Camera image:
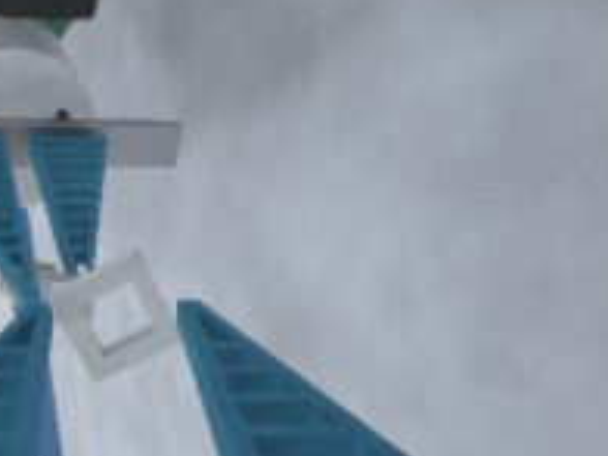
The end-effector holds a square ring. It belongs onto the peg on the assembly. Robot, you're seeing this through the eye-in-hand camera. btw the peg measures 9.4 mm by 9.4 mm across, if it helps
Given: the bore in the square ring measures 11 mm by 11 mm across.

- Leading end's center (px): (115, 311)
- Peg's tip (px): (75, 302)
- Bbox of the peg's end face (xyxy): [60, 286, 91, 318]
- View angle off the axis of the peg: 13°
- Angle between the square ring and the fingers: 2°
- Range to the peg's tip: 14.9 cm
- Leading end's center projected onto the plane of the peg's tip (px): (86, 300)
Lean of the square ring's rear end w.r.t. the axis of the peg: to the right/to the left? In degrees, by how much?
Hard to tell from this view: somewhere between 14° left and 20° right. I'd look again from closer, or from another side.
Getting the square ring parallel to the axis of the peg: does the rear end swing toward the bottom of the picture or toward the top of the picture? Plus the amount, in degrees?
Hard to tell from this view: somewhere between 22° up and 12° down. I'd look again from closer, or from another side.
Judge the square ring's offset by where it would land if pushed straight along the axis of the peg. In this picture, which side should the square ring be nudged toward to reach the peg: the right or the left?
It should be nudged toward the left.
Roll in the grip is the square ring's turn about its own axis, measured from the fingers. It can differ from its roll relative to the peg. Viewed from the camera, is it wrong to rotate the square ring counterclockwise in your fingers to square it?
Yes
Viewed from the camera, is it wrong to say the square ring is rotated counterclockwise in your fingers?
No
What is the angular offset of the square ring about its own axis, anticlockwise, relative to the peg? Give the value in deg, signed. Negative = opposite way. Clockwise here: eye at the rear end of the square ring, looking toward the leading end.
28
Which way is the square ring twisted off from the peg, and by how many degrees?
Counterclockwise, 28°
